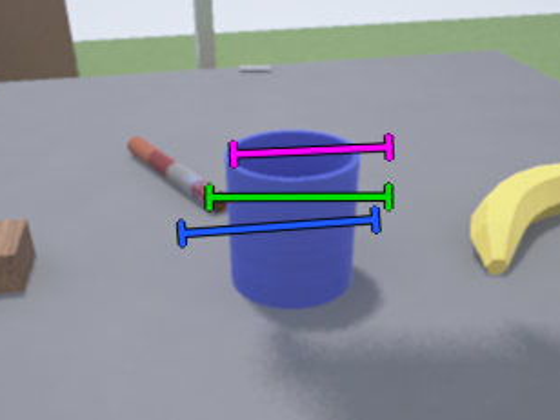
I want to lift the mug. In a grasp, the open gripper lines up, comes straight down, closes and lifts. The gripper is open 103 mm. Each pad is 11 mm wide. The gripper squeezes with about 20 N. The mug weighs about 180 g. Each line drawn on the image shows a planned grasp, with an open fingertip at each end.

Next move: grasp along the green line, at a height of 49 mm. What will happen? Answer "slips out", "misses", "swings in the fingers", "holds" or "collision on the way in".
holds
